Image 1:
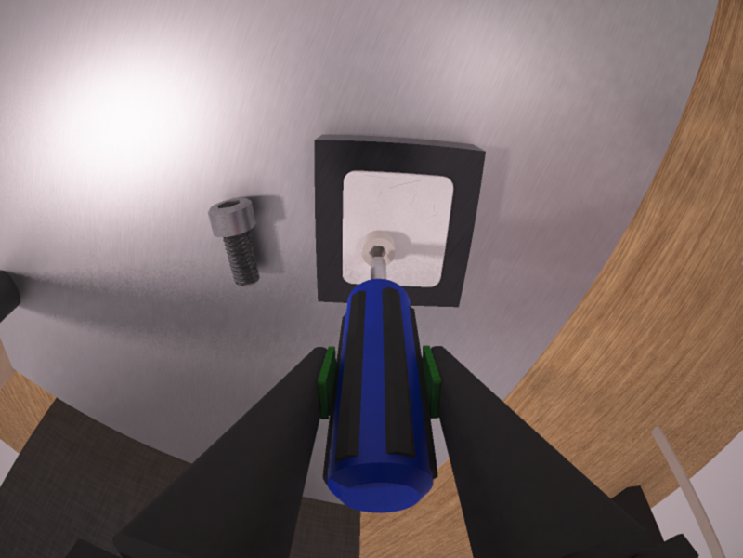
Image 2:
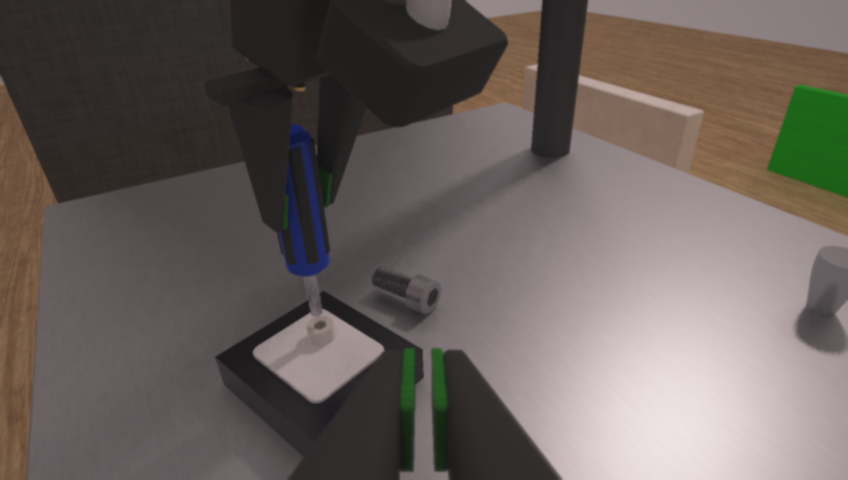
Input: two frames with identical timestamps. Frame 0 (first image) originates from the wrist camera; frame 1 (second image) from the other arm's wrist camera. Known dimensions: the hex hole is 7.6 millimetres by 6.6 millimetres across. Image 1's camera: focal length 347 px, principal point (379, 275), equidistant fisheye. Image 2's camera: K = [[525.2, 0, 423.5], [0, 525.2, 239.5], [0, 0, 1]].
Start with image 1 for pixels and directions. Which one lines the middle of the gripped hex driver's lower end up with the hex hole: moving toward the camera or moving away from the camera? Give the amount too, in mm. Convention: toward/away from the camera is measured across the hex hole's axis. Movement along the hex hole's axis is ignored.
0.9 mm toward
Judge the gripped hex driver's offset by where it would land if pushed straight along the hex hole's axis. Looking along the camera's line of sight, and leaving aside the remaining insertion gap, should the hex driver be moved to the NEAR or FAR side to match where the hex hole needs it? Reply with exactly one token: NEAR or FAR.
NEAR
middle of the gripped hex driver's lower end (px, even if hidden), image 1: (378, 262)
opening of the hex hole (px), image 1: (378, 253)
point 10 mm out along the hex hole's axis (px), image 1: (378, 262)
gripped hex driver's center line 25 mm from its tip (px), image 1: (378, 292)
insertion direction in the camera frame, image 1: [-0.01, -0.49, 0.87]
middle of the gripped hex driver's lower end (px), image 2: (316, 313)
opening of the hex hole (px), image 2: (319, 324)
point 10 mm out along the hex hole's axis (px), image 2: (317, 310)
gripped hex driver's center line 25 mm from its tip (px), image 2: (310, 277)
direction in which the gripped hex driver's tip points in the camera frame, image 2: [0.03, 0.85, 0.53]
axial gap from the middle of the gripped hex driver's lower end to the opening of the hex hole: 7.7 mm
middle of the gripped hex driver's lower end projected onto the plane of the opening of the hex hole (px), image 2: (318, 323)
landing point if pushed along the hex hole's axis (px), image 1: (378, 254)
